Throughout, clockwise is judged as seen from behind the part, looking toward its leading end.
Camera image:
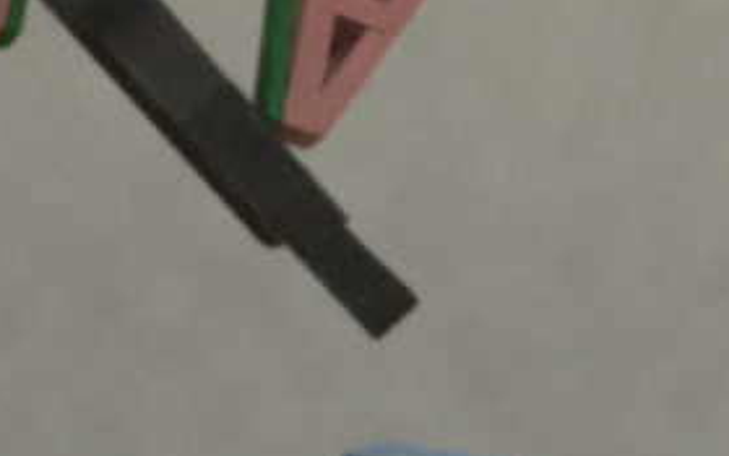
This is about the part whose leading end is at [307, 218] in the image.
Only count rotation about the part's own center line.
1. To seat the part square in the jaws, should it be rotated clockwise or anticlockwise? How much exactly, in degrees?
30 deg clockwise
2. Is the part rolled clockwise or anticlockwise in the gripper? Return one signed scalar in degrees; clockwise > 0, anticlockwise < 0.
-30
